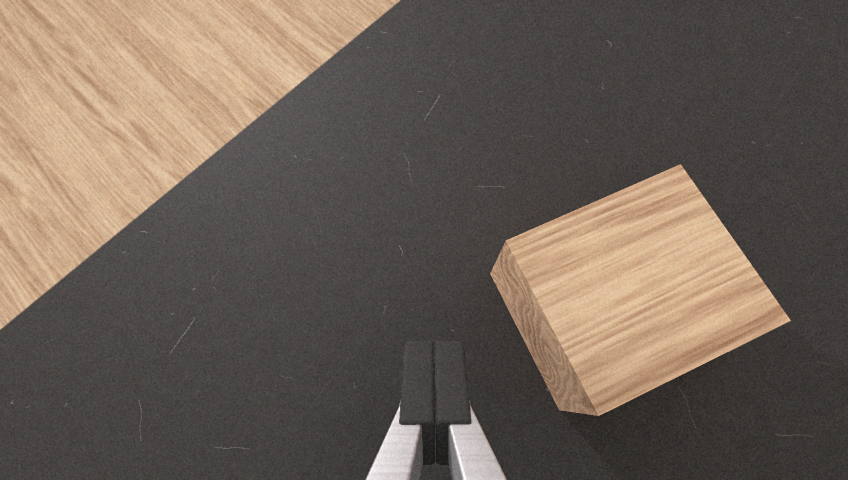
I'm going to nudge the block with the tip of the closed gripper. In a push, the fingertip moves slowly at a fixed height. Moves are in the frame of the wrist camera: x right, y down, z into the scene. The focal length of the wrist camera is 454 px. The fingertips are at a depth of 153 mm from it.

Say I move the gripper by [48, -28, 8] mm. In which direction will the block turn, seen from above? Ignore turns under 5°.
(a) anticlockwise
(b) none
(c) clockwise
c

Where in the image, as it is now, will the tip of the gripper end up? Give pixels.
[569, 277]

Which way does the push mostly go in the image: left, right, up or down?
right

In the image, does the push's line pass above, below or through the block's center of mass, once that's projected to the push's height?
Above it

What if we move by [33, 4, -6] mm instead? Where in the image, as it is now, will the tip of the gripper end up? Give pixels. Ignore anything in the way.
[535, 377]

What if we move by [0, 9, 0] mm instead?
[434, 388]
